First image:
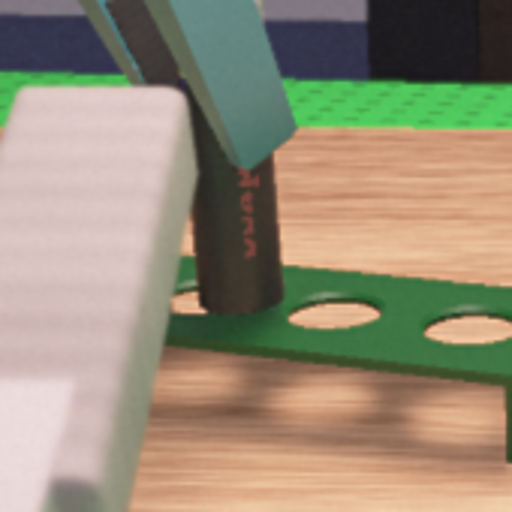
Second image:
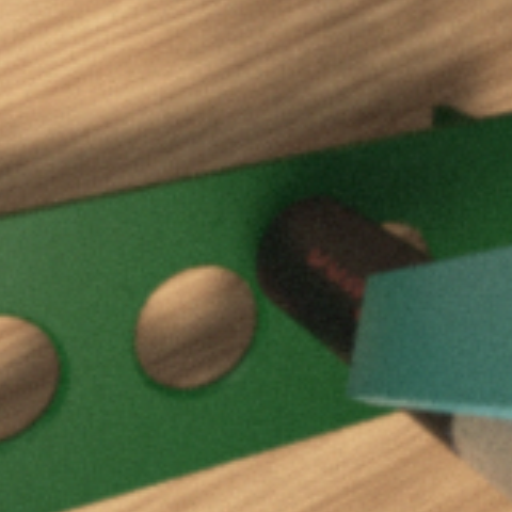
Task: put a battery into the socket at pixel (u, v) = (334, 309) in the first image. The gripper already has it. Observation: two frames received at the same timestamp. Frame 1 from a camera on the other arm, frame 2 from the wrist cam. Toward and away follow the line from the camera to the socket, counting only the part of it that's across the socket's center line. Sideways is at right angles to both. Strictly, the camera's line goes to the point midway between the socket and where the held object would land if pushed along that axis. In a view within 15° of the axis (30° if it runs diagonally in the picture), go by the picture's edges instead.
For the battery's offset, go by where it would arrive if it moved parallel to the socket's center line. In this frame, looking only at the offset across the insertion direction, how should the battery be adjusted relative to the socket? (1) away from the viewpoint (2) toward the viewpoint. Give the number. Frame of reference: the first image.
1

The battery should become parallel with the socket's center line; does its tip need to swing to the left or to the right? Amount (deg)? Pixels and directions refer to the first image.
left, 0.8°

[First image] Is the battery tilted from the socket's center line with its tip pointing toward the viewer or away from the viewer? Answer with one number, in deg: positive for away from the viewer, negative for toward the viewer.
-1.2

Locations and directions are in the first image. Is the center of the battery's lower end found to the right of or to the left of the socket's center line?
left

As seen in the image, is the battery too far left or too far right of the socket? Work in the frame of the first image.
Too far left

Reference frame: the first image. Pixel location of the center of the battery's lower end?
(242, 301)

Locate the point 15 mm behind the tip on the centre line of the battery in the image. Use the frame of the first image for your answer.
(236, 234)

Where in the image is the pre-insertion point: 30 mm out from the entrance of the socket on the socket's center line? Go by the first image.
(327, 176)

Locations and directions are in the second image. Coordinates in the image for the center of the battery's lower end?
(308, 253)

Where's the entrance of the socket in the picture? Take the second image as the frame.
(201, 332)

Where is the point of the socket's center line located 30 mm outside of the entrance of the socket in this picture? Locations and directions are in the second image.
(293, 424)

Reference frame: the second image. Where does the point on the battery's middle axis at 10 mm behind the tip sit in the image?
(343, 278)

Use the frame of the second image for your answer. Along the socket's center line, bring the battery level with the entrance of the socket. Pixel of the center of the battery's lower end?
(296, 244)

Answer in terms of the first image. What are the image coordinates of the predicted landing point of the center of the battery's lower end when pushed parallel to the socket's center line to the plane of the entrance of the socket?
(243, 318)
